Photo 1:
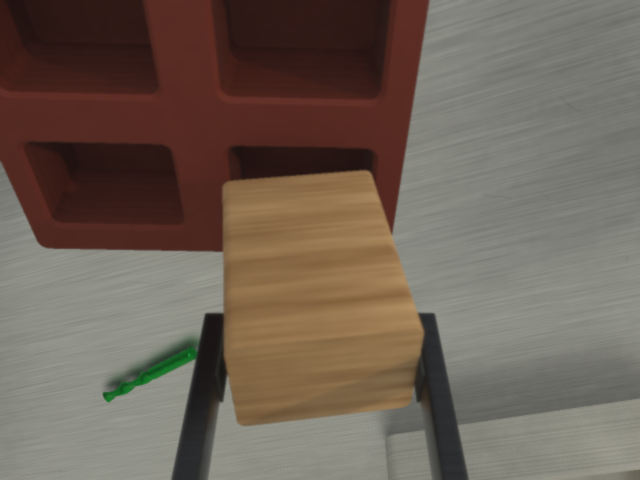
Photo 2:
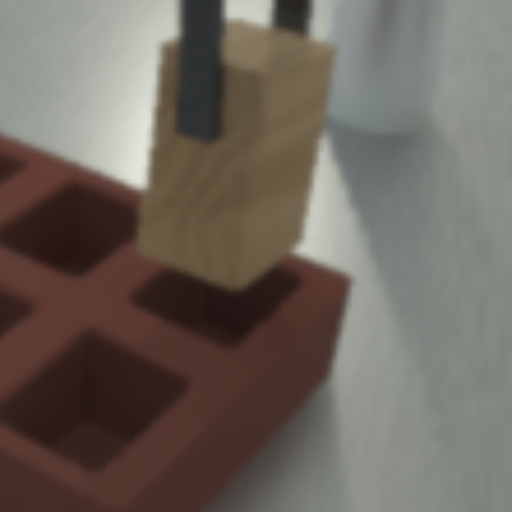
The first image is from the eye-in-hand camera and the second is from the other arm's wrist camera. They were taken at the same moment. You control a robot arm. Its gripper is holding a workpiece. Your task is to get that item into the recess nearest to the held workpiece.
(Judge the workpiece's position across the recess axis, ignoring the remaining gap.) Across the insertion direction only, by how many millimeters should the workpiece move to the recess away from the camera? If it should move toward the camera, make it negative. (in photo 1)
+1.2 mm
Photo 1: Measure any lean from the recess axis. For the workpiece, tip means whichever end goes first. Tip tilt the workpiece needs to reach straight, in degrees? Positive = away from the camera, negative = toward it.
-3°
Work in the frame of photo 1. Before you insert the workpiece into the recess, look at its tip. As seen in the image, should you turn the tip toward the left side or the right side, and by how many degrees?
The right side, 7 degrees
